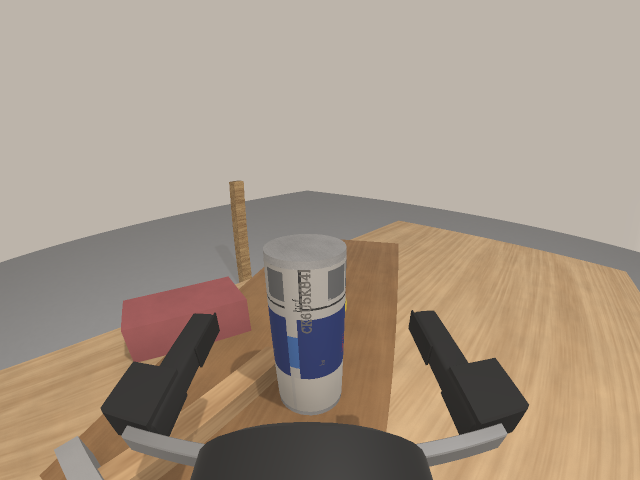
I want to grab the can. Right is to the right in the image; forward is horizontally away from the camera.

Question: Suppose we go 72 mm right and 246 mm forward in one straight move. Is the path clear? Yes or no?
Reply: No
